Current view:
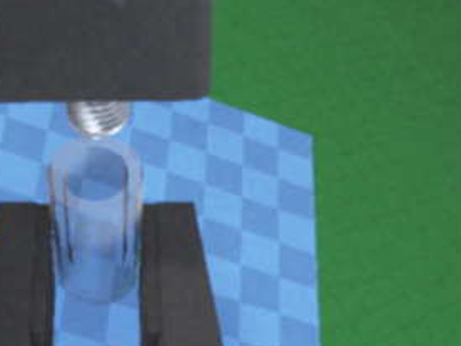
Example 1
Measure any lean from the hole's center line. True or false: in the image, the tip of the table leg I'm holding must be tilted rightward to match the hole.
False

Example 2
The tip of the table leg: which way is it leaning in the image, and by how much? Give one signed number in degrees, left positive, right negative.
-3°

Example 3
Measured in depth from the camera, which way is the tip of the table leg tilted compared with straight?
Away from the camera

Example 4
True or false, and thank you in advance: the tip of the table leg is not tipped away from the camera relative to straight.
False

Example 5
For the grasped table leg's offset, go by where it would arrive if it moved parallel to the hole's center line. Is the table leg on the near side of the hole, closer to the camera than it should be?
No
